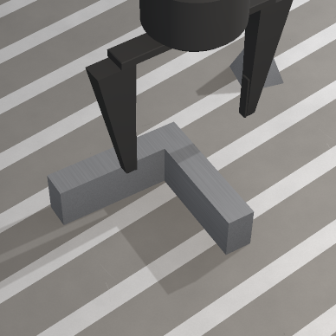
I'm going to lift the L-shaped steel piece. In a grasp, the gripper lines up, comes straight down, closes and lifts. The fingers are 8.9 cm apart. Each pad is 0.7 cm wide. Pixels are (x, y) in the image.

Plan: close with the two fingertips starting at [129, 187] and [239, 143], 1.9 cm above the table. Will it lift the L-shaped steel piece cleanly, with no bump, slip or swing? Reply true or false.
true
